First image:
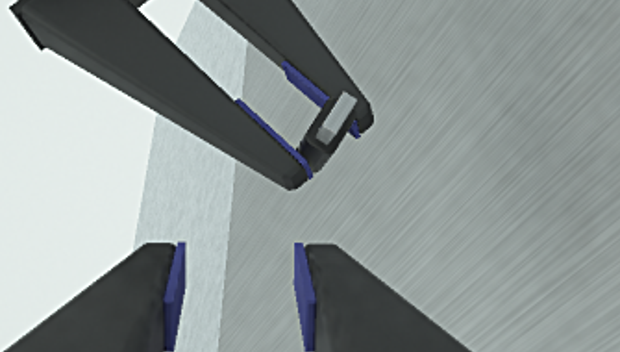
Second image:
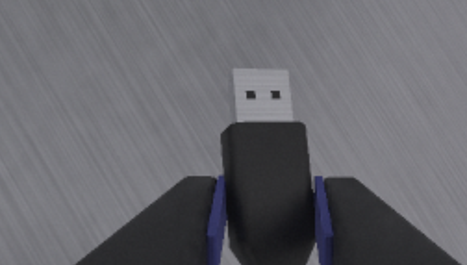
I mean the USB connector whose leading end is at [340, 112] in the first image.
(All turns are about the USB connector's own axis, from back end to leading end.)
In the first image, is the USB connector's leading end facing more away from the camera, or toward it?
Toward

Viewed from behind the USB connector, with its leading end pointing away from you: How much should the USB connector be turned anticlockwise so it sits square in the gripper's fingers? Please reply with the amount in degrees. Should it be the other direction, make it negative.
17.0
